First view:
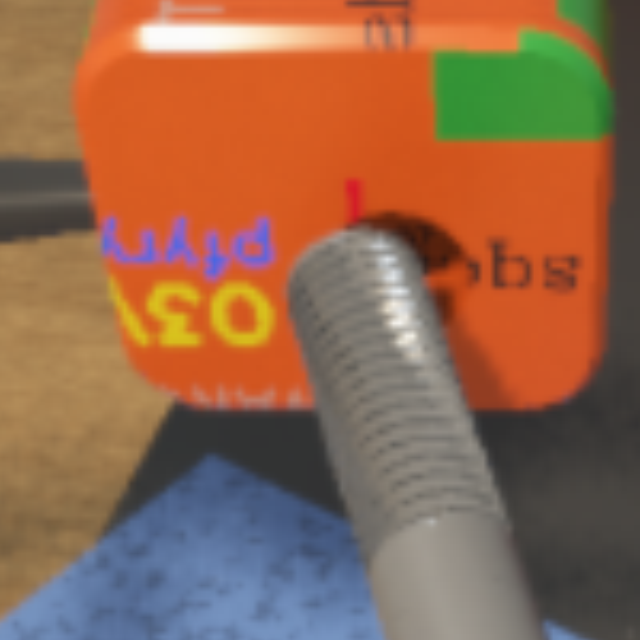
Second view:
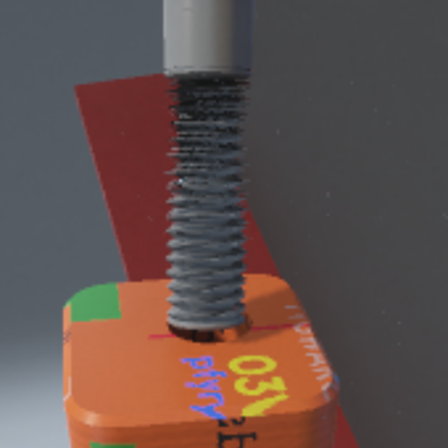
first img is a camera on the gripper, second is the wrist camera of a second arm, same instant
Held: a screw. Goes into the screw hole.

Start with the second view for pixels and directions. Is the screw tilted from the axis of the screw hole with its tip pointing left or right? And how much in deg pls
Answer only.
left, 1°
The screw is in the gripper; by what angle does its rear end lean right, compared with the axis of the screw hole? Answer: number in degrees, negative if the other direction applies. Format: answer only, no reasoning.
1
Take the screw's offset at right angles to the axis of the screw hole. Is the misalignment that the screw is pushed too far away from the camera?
No
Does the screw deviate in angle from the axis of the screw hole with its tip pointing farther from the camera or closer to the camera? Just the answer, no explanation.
closer
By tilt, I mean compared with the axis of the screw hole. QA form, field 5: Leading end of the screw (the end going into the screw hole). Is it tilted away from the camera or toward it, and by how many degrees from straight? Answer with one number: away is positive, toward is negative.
-16°
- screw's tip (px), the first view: (352, 281)
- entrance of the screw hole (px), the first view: (396, 276)
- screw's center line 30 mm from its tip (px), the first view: (435, 542)
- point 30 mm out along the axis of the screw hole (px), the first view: (378, 527)
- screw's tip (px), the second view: (206, 322)
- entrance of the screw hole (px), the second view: (209, 323)
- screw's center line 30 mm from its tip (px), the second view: (208, 95)
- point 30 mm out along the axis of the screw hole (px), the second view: (206, 110)
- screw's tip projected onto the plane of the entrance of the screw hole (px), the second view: (206, 334)
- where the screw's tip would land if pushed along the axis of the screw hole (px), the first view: (353, 267)
